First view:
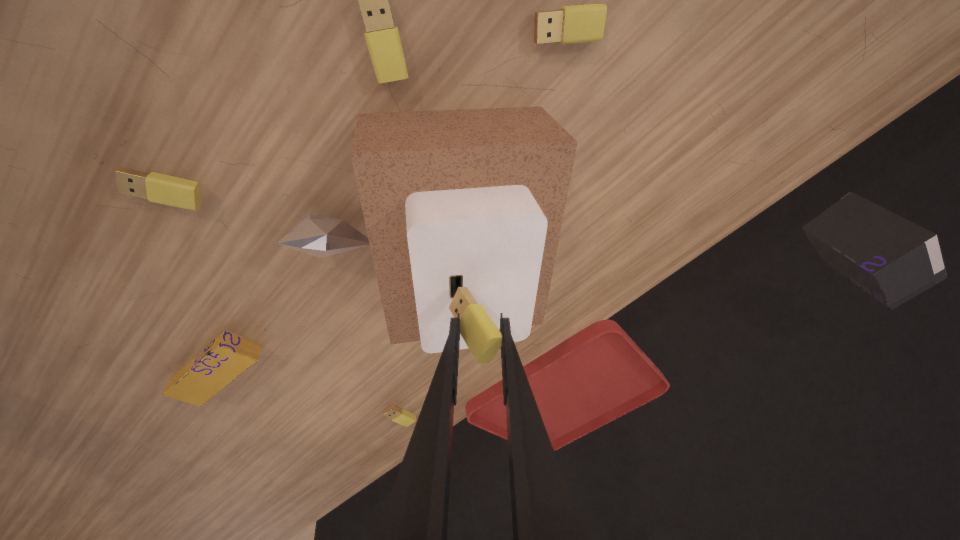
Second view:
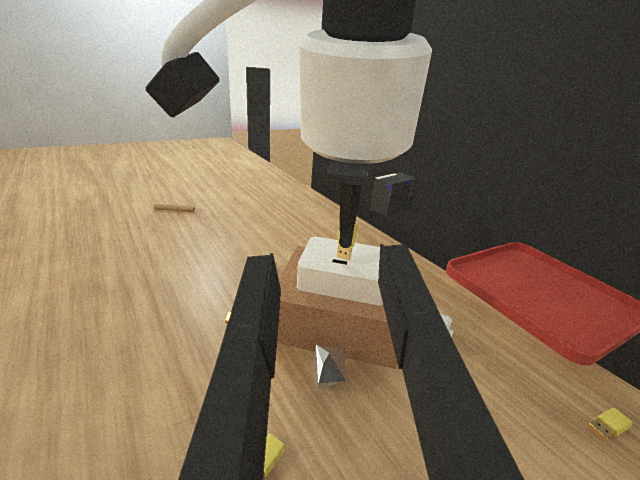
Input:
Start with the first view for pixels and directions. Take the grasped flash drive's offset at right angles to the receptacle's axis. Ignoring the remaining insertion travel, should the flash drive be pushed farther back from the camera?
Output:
No.
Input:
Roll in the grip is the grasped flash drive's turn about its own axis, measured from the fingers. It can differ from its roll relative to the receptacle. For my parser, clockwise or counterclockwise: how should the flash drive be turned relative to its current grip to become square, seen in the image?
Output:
counterclockwise
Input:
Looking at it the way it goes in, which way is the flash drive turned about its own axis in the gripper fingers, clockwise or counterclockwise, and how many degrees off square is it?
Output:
26° clockwise
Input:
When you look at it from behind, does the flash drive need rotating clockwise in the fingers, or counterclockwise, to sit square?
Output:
counterclockwise
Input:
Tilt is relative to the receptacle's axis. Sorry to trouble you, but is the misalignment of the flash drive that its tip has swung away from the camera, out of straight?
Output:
No
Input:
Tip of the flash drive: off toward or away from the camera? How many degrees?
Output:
Toward, 3°
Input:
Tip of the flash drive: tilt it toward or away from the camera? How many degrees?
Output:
Away, 3°
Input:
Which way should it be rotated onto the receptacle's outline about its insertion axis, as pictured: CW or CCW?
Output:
CCW
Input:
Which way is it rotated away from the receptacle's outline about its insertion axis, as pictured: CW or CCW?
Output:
CW
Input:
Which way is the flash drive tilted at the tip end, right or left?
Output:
Left
